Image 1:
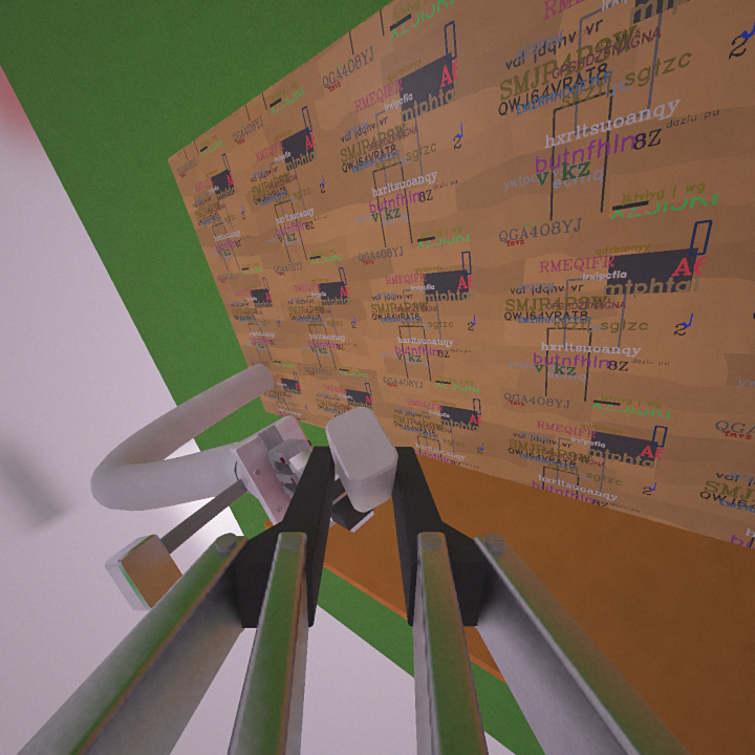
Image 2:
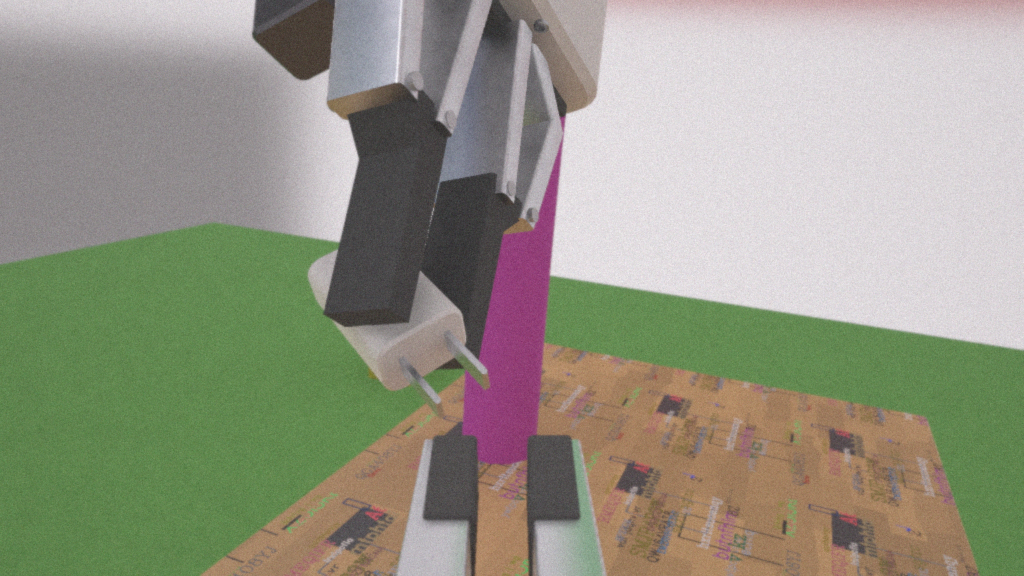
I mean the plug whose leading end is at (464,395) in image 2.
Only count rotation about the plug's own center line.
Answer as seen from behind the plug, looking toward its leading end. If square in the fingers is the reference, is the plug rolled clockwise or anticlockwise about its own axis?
anticlockwise
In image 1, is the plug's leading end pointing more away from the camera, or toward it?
away
